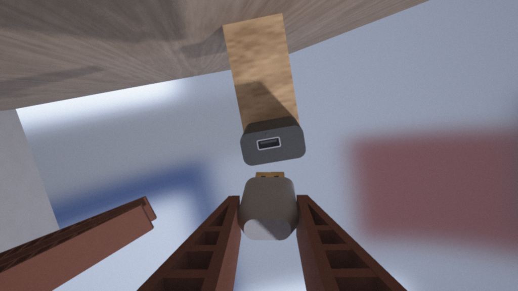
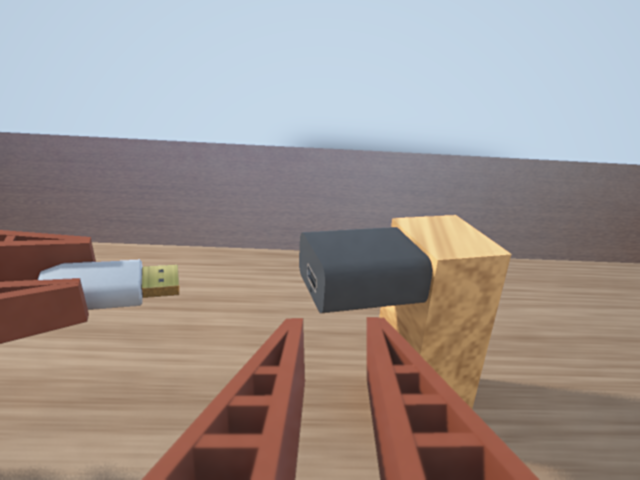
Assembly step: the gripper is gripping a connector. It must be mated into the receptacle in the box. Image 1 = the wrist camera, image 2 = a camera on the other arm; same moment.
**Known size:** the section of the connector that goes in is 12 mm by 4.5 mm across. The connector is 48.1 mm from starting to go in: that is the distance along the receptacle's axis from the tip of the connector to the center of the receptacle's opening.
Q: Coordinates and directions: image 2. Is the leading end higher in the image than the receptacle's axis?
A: yes
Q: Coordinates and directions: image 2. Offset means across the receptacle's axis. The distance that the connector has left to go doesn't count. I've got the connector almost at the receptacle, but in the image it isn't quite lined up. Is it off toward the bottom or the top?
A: top
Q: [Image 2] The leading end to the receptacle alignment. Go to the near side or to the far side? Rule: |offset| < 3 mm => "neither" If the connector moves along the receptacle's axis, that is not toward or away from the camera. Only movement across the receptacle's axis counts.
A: neither
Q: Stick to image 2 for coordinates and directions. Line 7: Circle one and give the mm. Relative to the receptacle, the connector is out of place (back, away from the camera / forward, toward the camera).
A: Forward, toward the camera, 1.8 mm
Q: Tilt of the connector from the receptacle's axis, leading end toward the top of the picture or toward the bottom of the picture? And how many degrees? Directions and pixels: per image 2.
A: down, 1 degree
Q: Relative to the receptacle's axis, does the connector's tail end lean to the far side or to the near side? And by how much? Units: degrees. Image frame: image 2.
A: near side, 2 degrees
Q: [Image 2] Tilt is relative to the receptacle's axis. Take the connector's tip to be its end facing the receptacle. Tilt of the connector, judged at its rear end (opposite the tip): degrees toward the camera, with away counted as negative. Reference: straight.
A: 2°
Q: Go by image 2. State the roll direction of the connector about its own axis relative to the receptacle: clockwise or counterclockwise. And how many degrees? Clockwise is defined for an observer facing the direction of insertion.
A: clockwise, 9 degrees
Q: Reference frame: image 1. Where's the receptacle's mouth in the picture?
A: (268, 143)
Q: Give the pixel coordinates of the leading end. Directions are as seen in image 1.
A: (270, 176)
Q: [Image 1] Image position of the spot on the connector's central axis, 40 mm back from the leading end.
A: (267, 225)
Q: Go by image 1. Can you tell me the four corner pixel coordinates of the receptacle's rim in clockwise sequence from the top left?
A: (257, 141), (278, 137), (279, 145), (259, 149)
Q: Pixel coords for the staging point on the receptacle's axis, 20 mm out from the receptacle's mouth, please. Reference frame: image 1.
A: (268, 152)
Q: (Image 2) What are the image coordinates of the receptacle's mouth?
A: (311, 277)
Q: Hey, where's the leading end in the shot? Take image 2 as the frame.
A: (178, 279)
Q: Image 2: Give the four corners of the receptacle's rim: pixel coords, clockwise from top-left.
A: (308, 264), (316, 280), (315, 291), (307, 275)
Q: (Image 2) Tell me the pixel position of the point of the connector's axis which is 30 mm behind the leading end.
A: (83, 286)
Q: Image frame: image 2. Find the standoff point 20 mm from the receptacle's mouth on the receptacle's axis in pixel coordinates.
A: (259, 282)
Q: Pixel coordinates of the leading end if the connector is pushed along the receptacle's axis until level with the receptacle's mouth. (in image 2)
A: (312, 269)
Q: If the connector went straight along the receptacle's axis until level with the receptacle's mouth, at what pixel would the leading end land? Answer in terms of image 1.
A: (269, 149)
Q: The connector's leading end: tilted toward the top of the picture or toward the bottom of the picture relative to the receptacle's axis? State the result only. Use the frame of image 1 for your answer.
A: up
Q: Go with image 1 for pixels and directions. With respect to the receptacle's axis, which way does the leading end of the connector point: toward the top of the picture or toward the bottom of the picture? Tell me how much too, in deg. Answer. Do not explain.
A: up, 2 degrees
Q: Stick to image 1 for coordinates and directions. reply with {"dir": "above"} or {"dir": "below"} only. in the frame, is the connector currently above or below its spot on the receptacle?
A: {"dir": "below"}
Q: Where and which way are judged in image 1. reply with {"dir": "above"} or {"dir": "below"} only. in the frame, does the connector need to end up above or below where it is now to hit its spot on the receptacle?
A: {"dir": "above"}
